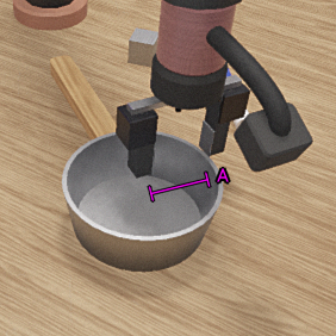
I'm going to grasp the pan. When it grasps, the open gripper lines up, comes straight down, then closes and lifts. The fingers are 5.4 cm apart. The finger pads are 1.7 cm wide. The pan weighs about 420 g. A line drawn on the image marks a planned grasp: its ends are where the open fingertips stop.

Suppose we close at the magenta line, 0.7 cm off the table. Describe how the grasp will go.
It swings in the fingers, since they grip too far from its center of mass.
